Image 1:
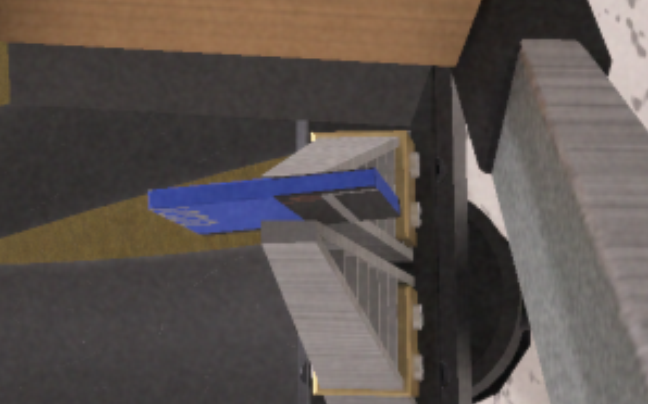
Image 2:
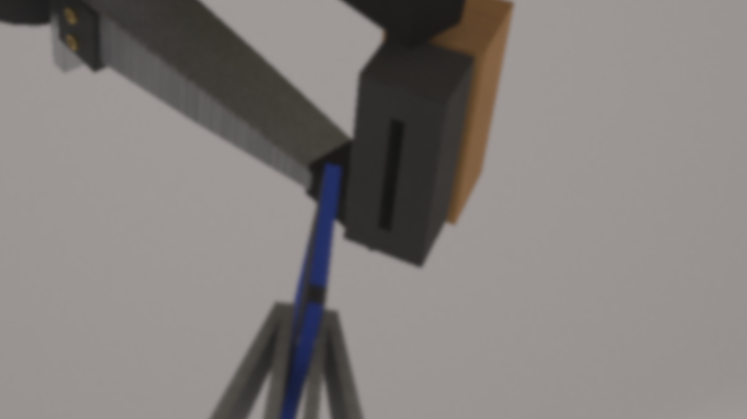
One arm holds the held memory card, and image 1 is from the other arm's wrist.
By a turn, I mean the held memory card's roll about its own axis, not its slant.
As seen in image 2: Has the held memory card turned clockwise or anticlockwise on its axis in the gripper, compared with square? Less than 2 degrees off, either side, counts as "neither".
Clockwise
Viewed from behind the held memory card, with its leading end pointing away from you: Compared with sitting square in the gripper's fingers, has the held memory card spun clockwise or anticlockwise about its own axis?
Clockwise
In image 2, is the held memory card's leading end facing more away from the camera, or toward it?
Away
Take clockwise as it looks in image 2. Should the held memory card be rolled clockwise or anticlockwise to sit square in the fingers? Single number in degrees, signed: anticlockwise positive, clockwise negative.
5
